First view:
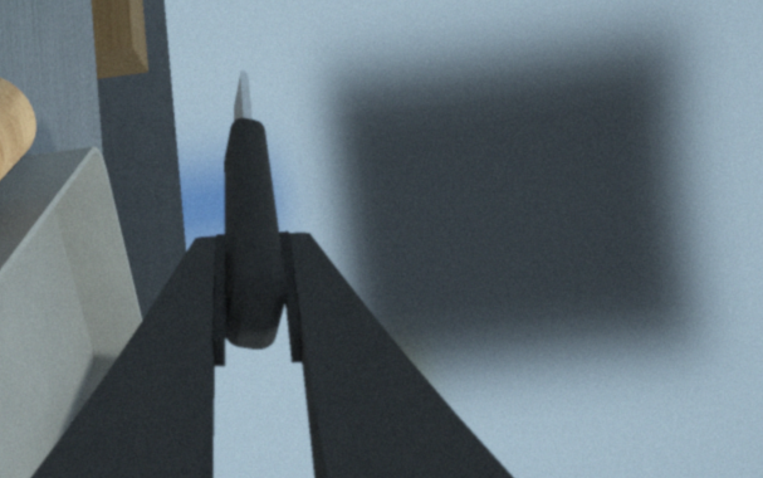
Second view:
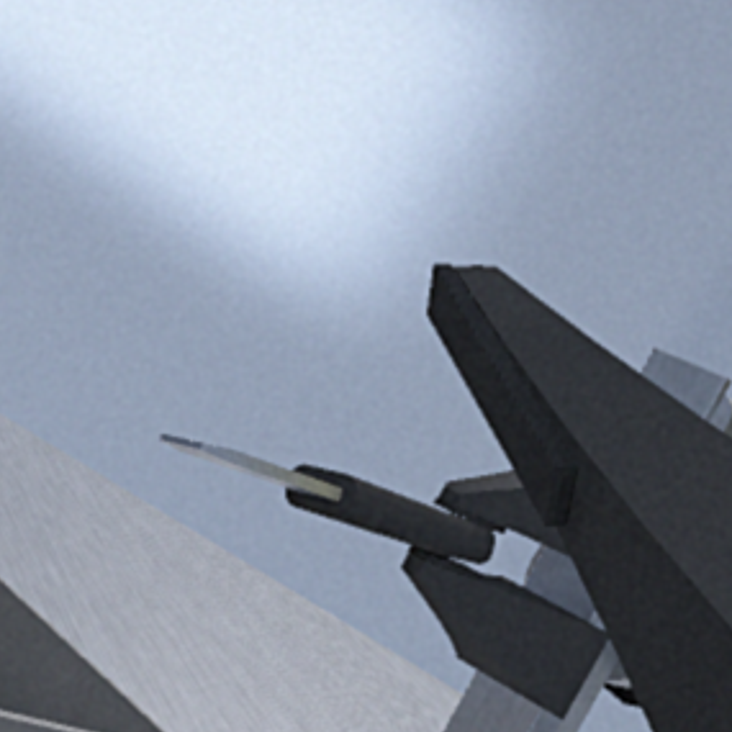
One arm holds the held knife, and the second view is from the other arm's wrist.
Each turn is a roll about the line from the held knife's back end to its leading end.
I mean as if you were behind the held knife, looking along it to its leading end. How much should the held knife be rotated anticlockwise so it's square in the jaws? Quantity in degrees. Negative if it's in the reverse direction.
14
